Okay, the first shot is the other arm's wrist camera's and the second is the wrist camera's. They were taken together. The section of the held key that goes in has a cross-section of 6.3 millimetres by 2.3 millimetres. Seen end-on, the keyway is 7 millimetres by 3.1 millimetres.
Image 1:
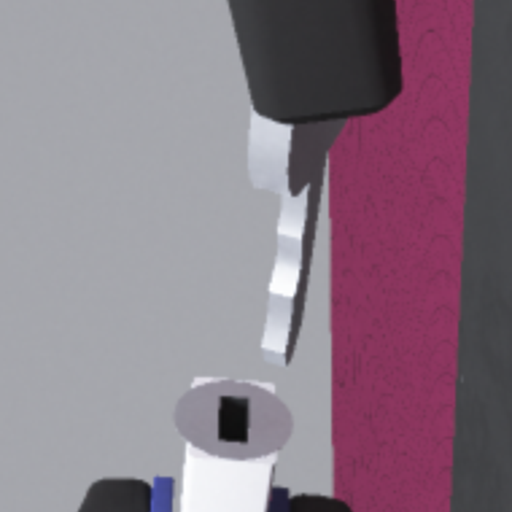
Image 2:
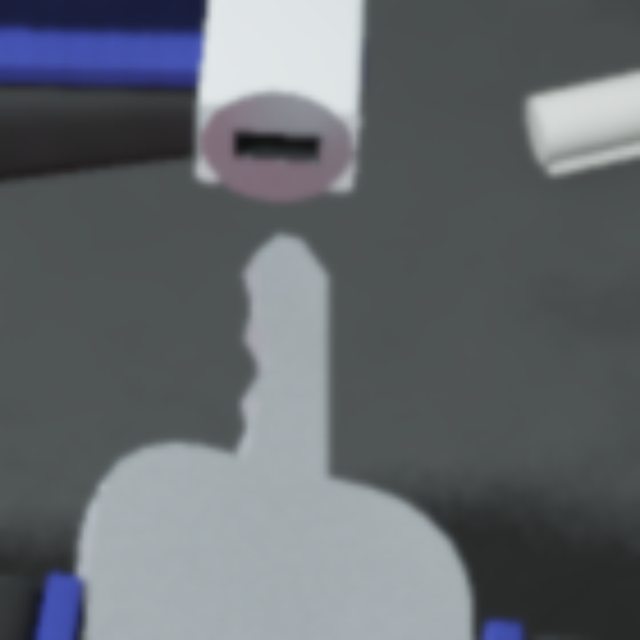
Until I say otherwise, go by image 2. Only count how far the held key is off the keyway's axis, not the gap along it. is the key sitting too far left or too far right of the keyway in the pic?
too far right
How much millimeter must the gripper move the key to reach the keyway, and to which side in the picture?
1 mm to the left
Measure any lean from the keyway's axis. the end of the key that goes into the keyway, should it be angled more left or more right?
right
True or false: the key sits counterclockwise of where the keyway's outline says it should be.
False.
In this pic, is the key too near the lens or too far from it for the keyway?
Too far
